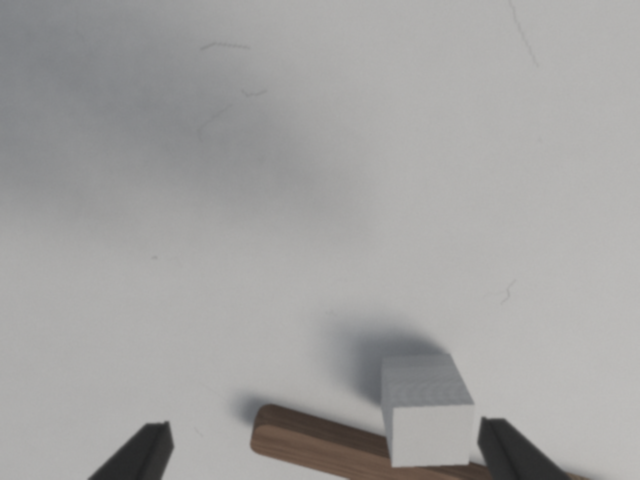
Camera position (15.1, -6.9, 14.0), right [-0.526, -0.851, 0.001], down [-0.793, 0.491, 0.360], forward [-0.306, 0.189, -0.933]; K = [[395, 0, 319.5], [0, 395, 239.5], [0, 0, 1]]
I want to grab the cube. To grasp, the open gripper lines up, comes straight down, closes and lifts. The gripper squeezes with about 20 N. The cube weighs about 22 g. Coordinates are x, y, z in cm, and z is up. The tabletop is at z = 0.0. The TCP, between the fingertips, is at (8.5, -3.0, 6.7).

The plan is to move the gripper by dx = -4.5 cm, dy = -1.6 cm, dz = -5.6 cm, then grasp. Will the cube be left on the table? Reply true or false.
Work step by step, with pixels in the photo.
Open fingertips: (322, 377) and (507, 374)
Their height above the table: 1.2 cm
Way in: clear.
The fingers overlap it by 1.8 cm from their tips.
Width at the pads: 2.8 cm
Once gripped, the pads press on it head-on.
Weight: about 22 g
Center of mass: (422, 407), 1.3 cm horizontally from the middle of where it's gripped
The pads can hold that.
Answer: false
